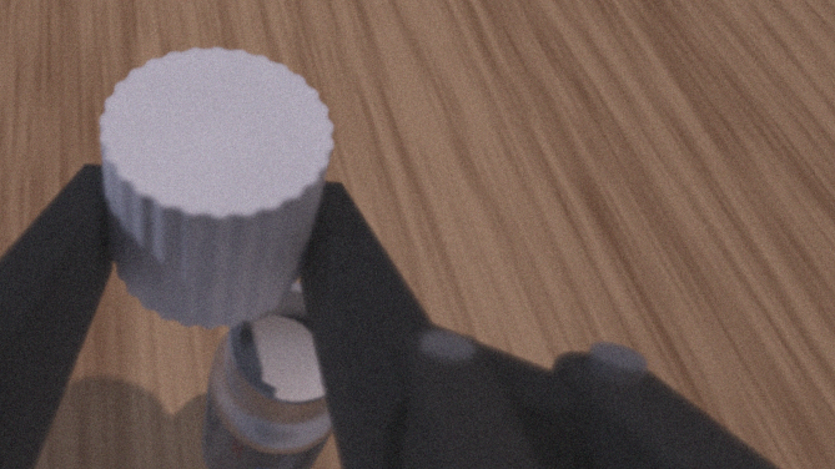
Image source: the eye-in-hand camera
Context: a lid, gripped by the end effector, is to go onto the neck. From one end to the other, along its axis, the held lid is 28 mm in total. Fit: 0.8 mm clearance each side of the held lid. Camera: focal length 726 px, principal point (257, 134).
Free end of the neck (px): (292, 338)
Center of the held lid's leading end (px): (209, 241)
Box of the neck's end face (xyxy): [231, 282, 353, 400]
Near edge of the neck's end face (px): (282, 399)
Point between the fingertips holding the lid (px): (210, 225)
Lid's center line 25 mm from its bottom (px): (217, 139)
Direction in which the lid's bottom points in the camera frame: [-0.09, 0.68, 0.73]
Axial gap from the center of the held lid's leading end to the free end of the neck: 33 mm
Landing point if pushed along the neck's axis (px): (202, 324)
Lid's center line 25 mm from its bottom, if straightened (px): (217, 151)
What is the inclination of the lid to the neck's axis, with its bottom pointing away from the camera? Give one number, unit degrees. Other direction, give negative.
-4.8
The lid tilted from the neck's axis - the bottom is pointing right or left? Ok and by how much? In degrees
Right, 1.1°
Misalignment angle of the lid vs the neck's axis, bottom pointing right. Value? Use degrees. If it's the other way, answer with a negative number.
1.1
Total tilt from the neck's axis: 4.9°
